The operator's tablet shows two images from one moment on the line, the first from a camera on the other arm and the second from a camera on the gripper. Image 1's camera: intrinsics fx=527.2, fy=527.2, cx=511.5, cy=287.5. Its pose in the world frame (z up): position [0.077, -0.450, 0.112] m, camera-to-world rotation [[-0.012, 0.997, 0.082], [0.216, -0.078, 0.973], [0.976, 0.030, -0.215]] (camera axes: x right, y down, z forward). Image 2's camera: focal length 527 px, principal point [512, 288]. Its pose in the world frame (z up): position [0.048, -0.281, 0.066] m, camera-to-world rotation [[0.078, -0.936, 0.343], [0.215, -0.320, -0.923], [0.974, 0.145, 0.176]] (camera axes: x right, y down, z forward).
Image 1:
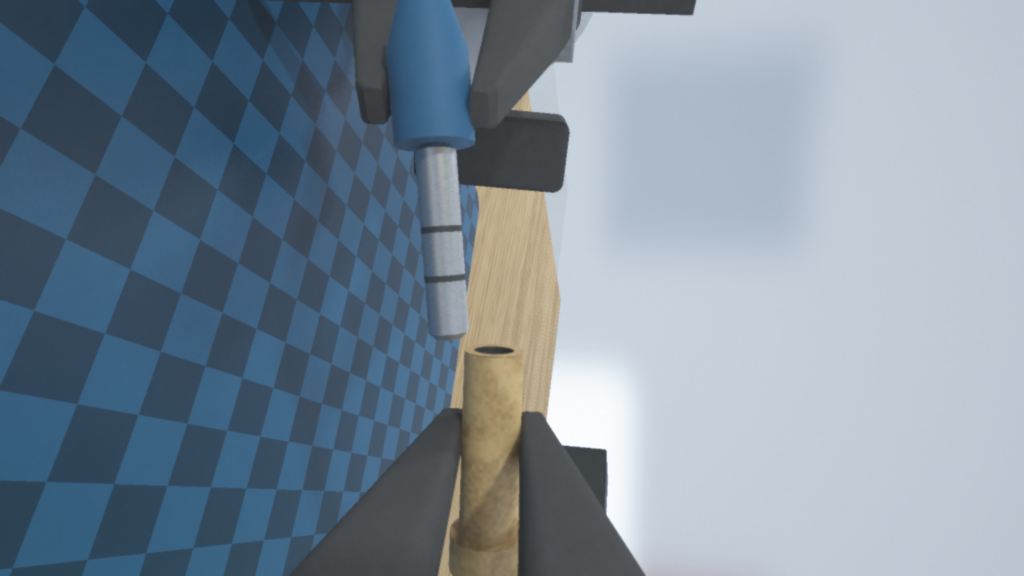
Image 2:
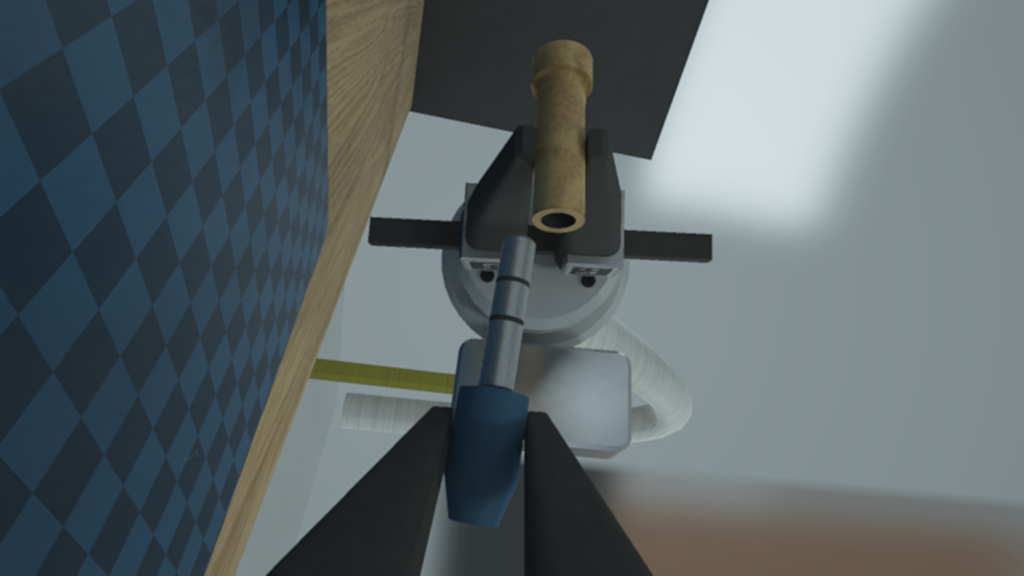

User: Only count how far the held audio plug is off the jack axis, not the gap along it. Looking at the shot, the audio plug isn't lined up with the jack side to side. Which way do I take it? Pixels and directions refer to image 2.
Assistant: Right
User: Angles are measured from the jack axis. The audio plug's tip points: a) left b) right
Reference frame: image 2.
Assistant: b
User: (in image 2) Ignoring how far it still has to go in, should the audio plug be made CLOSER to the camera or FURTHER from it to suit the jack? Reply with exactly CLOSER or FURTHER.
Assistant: CLOSER
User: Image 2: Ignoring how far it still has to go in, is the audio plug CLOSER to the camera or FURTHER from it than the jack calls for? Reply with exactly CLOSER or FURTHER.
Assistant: FURTHER
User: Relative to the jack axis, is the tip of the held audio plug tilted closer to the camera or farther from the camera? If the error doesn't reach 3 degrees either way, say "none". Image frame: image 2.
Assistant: none
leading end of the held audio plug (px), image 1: [449, 337]
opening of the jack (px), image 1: [494, 350]
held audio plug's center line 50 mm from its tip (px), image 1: [424, 9]
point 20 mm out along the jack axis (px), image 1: [498, 228]
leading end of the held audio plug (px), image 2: [520, 239]
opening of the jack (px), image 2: [558, 220]
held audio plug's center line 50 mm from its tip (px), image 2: [473, 516]
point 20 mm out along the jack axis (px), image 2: [555, 322]
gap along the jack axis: 3 mm
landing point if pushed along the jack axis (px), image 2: [520, 227]
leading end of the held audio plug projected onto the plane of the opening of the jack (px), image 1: [448, 353]
